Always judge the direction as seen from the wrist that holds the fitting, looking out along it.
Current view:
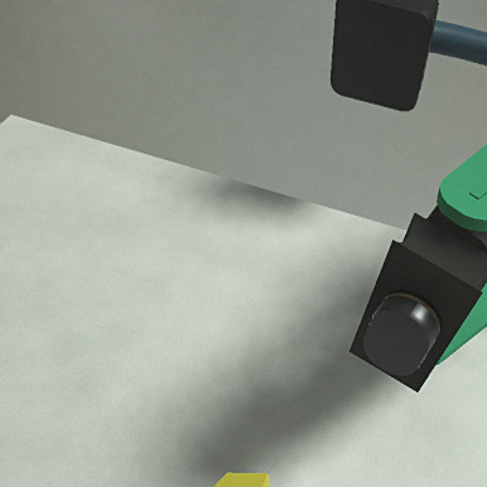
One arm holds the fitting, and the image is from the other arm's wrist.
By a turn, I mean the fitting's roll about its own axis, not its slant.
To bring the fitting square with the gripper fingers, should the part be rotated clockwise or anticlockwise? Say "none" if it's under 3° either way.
Clockwise
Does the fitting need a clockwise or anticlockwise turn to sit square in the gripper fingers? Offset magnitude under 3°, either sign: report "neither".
Clockwise
